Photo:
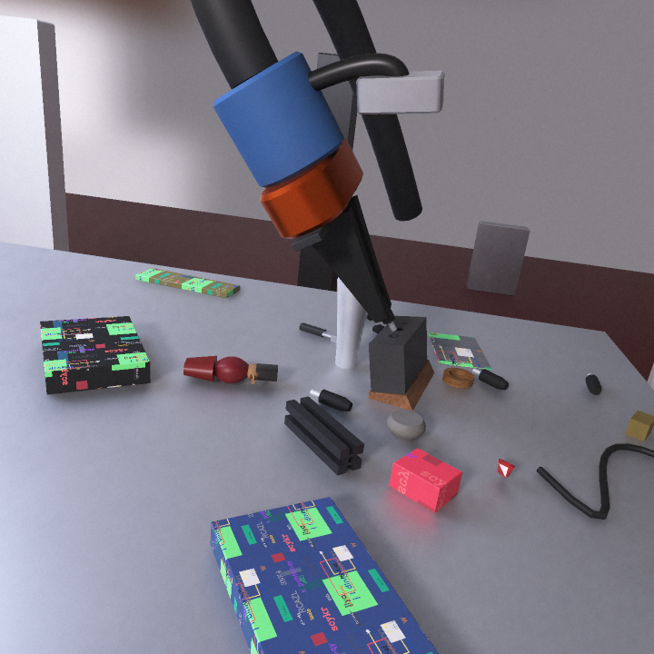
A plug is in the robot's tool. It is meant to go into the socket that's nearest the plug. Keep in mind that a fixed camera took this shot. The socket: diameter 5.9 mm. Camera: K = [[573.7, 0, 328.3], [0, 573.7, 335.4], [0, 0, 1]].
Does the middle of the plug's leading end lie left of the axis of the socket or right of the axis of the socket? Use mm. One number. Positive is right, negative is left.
1.2

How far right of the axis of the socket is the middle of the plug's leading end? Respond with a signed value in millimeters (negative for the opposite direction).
1.2

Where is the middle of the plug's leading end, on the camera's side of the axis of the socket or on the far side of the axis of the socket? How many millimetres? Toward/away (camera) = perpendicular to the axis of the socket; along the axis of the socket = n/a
Unclear from this view: probably between 2.0 mm to the camera's side and 10.0 mm to the far side. I'd look again from closer, or from another side.

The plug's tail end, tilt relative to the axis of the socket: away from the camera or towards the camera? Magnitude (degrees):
Hard to tell from this view: probably between 22 degrees towards and 17 degrees away. A closer look or another angle would help.

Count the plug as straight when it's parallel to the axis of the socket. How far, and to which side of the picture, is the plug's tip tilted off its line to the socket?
23° to the right

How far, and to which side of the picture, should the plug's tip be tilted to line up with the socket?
23° to the left

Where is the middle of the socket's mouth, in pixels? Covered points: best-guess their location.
(393, 335)

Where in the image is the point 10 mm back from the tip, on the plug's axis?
(389, 321)

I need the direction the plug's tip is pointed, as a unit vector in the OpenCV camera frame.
[0.47, 0.79, 0.40]

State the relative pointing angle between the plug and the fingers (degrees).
0 degrees

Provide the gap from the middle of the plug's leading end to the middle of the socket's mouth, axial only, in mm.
3.3 mm

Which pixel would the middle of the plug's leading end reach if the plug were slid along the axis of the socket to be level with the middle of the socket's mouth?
(394, 333)
